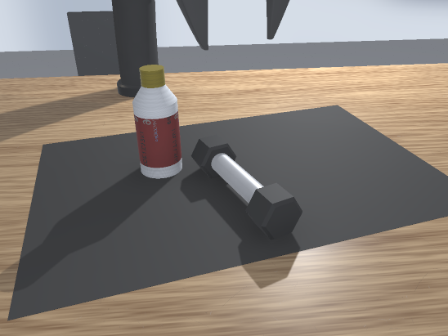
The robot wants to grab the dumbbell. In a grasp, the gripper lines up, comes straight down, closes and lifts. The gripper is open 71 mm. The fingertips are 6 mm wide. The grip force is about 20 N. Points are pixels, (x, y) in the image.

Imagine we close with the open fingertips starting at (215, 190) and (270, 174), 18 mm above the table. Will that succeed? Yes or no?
Yes
